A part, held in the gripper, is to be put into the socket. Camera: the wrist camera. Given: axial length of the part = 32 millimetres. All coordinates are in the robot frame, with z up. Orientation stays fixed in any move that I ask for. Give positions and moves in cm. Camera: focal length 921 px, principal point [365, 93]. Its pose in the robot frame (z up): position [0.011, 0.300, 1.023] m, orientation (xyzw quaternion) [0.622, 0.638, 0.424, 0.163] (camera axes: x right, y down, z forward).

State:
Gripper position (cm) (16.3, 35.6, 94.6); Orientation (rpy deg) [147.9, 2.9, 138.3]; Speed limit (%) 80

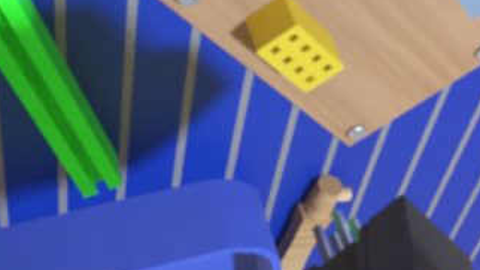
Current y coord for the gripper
35.6 cm
